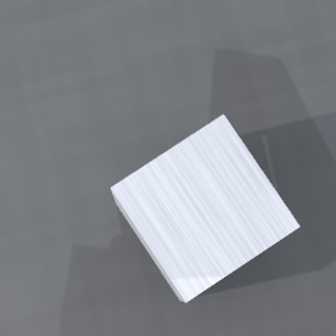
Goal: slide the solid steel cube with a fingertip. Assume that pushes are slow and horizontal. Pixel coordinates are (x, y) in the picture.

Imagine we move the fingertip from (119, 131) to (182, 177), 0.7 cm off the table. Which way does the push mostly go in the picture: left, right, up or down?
right

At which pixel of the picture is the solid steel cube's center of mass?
(200, 214)

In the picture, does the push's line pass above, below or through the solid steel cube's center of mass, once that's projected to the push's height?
Above it

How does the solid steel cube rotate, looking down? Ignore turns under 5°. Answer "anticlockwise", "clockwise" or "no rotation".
clockwise
